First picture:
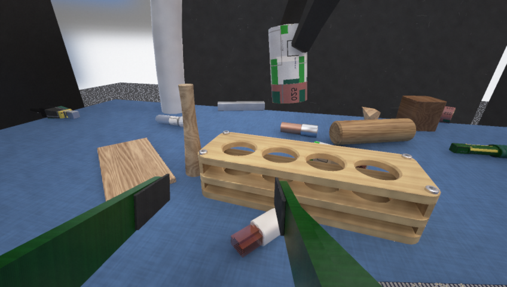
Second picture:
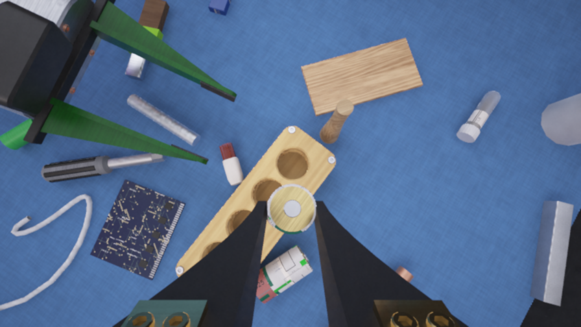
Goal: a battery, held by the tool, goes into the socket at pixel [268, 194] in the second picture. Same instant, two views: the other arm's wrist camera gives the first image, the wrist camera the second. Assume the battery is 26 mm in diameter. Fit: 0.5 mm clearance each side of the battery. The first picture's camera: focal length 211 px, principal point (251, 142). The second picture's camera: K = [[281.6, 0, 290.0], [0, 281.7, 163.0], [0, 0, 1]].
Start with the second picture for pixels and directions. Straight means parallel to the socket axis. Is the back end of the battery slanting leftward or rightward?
It slants rightward.
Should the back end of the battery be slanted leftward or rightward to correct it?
It should be slanted leftward.
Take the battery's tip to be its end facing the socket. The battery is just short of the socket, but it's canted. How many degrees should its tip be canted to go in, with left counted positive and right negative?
-6°
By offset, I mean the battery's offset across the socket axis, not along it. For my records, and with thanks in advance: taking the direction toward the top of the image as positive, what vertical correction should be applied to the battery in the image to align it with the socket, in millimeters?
+12.4 mm
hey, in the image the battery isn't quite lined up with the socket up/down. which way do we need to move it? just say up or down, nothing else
up
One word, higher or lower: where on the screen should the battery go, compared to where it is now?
higher
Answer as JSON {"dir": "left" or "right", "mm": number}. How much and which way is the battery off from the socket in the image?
{"dir": "right", "mm": 13.5}
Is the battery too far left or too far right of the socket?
right
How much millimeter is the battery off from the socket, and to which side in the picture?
13.5 mm to the right
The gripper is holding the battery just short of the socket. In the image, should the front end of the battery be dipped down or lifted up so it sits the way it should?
up
